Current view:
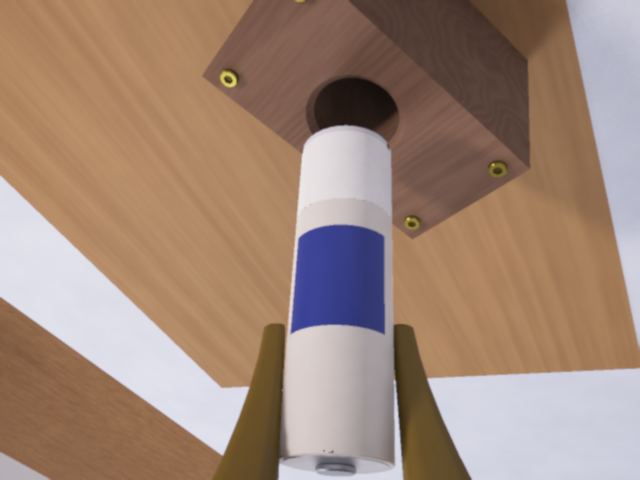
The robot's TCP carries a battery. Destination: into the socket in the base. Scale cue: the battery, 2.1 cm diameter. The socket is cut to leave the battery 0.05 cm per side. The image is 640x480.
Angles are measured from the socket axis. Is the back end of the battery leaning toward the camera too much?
No
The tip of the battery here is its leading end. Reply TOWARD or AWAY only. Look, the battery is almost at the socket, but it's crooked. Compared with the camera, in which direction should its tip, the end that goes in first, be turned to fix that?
AWAY
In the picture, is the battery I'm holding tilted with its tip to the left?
Yes
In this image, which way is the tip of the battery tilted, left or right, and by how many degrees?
Left, 12.3 degrees
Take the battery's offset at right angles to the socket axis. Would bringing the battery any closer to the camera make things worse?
No
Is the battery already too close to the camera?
No
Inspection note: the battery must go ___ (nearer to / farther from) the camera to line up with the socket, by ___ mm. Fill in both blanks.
Nearer to, 1.0 mm
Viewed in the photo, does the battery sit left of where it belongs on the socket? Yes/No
No
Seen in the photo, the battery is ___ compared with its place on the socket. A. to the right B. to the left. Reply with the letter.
A
